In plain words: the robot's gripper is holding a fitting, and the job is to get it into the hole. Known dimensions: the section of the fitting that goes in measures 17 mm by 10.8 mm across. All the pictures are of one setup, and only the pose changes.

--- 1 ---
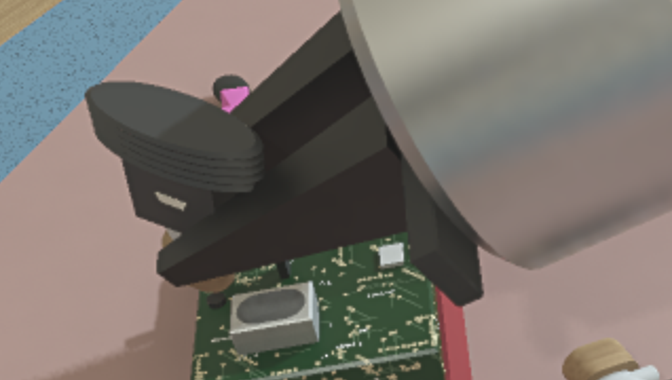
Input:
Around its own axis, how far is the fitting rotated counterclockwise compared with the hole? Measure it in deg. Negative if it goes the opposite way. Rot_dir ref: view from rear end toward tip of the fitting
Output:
-28
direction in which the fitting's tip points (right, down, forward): [-0.02, 0.51, 0.86]

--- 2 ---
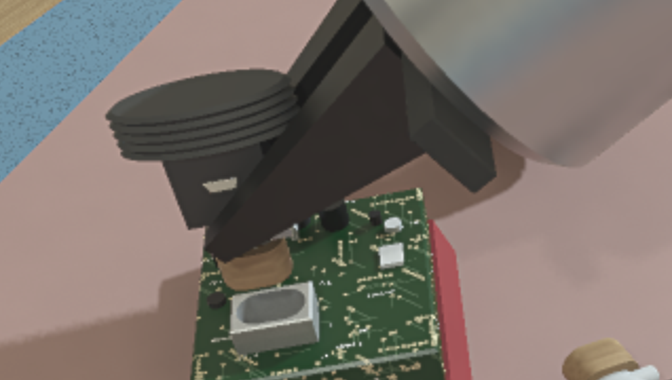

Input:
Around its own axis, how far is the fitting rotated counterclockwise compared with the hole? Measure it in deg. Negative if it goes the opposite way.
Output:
0

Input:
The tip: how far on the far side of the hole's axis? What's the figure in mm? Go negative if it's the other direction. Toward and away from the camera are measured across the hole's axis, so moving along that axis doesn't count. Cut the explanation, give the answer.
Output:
0
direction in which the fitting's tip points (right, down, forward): [0.18, 0.66, 0.73]

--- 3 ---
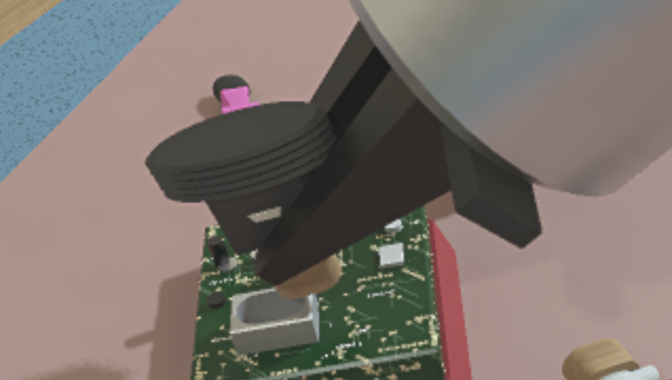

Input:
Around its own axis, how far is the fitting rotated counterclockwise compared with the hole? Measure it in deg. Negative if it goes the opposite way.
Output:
0

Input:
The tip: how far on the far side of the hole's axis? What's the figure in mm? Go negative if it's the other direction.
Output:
0
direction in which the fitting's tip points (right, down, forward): [0.26, 0.50, 0.83]

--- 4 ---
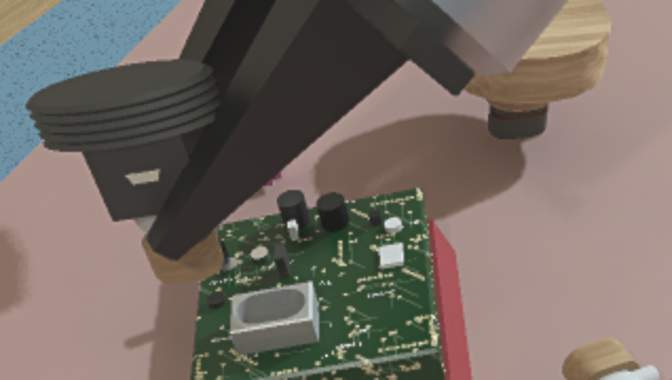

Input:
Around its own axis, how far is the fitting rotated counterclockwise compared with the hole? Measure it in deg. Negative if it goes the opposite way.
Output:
-2
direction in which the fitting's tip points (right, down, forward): [0.18, 0.66, 0.73]

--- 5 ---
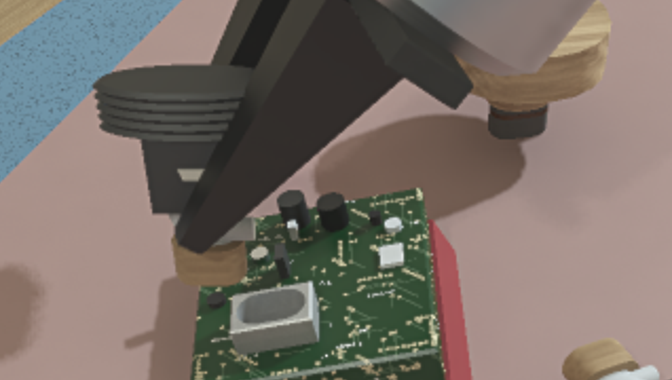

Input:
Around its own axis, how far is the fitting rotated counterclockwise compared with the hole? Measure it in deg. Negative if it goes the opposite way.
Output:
-1
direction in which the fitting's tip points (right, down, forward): [-0.01, 0.73, 0.68]

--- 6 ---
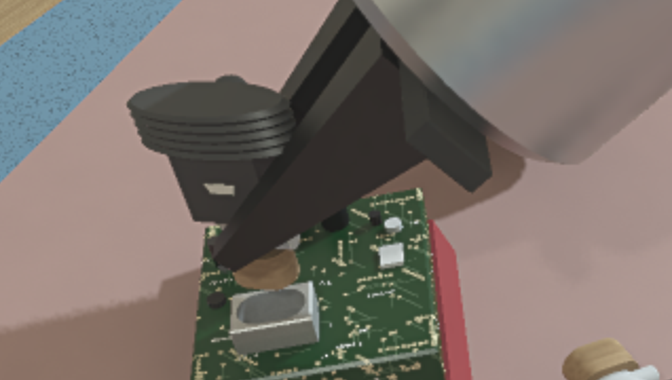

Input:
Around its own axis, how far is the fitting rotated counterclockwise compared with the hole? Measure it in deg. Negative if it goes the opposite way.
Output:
-24

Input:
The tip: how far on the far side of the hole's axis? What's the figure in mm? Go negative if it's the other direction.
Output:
5
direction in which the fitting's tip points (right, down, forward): [0.19, 0.66, 0.72]
